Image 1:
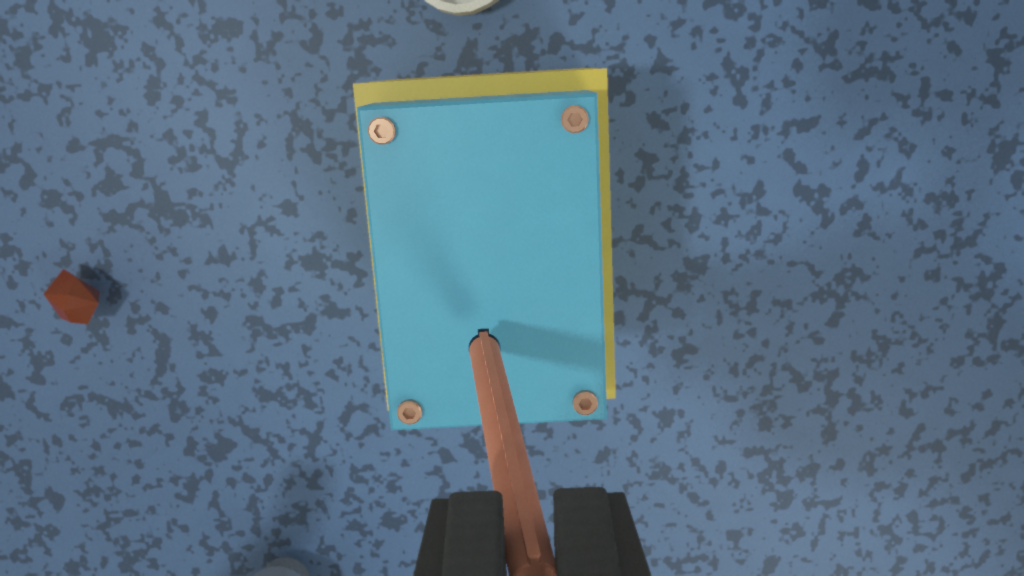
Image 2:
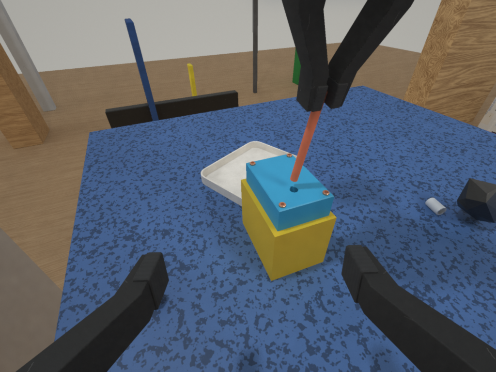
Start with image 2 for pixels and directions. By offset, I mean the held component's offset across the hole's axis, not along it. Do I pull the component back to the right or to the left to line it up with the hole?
right

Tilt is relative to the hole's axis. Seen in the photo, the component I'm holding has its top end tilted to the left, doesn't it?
No

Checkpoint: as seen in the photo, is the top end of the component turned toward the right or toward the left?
right

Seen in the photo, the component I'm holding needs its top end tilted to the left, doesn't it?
Yes

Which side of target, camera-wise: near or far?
Far.
